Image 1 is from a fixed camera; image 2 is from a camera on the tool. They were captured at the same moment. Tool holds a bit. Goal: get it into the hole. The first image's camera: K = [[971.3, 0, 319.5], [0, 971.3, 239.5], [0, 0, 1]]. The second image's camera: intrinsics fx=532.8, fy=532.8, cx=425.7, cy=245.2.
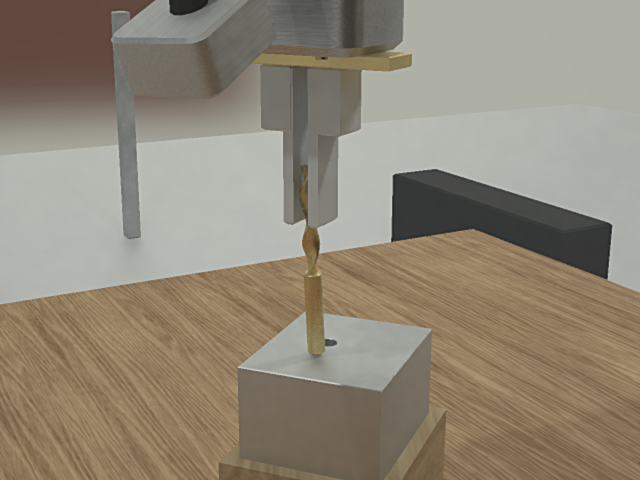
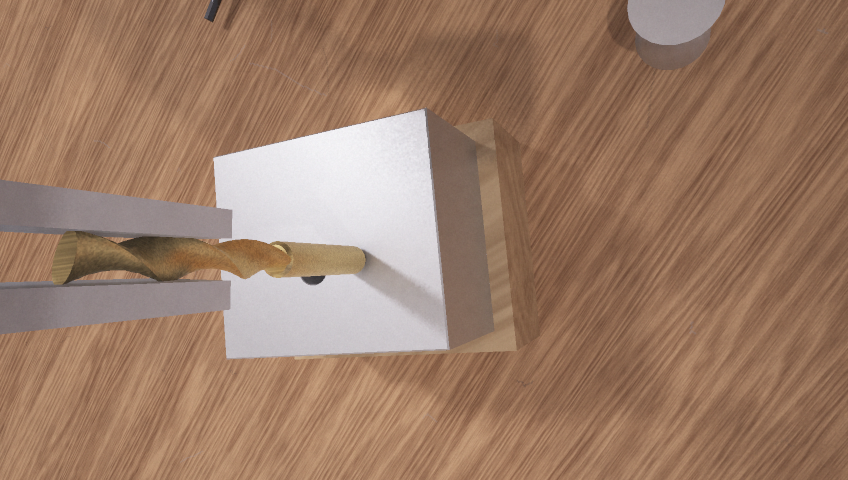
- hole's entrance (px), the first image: (326, 342)
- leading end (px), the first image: (316, 351)
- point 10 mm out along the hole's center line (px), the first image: (327, 323)
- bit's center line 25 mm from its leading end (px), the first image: (314, 304)
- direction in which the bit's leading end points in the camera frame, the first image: [0.04, 0.93, 0.35]
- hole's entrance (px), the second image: (312, 268)
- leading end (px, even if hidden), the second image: (353, 260)
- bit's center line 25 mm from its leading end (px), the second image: (312, 259)
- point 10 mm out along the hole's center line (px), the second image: (293, 268)
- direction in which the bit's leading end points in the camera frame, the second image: [0.30, 0.03, 0.95]
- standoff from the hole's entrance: 1 mm
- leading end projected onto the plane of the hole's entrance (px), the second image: (355, 260)
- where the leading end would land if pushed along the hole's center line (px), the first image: (316, 354)

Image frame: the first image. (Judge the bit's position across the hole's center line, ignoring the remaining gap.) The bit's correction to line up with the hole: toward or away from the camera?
Away

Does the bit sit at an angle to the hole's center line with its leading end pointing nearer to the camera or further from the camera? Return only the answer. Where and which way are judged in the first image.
further

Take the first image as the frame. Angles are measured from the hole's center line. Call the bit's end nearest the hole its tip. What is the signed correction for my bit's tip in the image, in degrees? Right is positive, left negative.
-3°
